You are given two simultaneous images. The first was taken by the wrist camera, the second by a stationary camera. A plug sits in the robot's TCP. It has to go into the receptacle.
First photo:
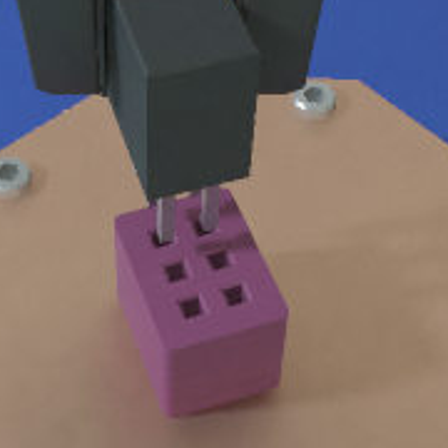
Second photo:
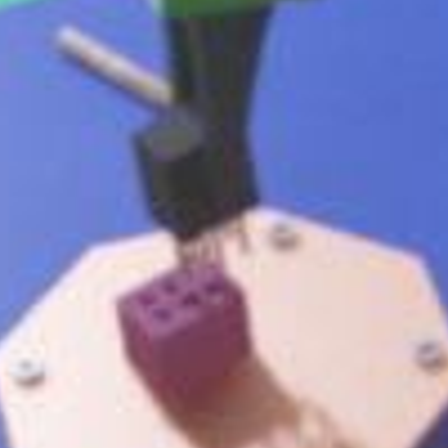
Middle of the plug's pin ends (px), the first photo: [173, 196]
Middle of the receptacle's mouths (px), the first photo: [198, 264]
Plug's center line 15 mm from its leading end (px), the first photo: [175, 108]
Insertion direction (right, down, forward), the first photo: [0.00, 0.68, 0.74]
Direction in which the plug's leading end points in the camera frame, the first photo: [0.00, 0.65, 0.76]
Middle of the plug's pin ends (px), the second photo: [214, 259]
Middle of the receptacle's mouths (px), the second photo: [179, 294]
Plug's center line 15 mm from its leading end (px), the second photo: [201, 193]
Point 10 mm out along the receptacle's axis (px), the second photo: [172, 249]
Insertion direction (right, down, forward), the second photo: [0.04, 0.73, 0.69]
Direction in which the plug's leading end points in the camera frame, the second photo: [0.07, 0.71, 0.70]
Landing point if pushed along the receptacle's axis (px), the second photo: [216, 273]
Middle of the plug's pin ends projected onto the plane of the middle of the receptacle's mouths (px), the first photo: [173, 213]
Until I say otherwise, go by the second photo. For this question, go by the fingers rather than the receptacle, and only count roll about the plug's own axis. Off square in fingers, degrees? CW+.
-17°
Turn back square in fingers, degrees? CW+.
+17°
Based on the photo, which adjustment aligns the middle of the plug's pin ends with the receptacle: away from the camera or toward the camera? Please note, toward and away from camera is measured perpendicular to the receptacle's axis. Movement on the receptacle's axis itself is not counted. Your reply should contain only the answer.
Toward
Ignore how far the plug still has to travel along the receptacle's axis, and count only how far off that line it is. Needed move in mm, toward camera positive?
4.0 mm
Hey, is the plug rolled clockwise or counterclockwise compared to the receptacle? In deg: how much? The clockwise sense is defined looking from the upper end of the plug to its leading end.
2° clockwise
